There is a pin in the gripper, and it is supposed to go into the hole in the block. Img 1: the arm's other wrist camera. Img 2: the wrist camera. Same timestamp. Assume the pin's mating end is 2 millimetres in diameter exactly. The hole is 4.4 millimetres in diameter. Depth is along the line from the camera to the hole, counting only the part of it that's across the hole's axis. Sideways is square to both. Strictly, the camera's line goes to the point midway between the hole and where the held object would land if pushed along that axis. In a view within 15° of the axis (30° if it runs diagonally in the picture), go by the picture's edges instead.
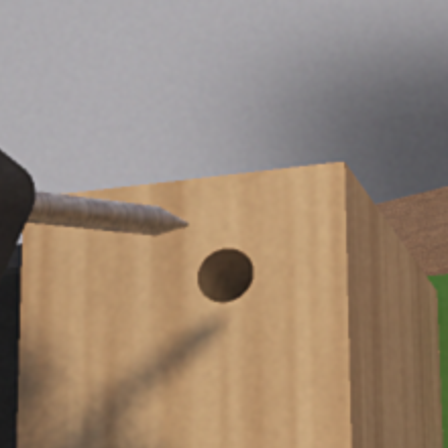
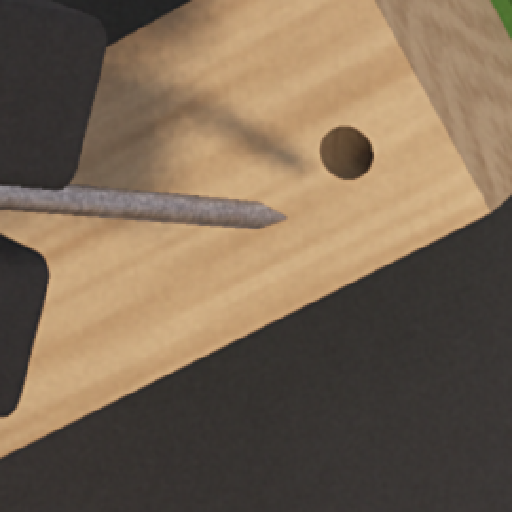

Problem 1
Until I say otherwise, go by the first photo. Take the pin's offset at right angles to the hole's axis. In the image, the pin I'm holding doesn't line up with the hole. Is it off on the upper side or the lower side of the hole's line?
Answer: lower

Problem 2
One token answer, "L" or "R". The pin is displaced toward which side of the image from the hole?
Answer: R

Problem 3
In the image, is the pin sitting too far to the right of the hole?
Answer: Yes

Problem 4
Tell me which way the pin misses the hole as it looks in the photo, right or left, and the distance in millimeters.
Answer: Right, 2.0 millimeters

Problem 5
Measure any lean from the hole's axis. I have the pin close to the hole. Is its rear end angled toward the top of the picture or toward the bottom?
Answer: Bottom

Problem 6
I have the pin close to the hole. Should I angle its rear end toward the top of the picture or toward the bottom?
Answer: Top

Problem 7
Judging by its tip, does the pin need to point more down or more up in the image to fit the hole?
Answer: down

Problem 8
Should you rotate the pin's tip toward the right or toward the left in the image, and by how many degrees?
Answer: Toward the left, 22°

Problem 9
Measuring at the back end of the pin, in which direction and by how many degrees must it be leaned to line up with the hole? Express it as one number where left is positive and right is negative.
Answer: -22°

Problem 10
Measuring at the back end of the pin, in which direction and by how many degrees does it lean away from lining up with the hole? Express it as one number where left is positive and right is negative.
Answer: +22°
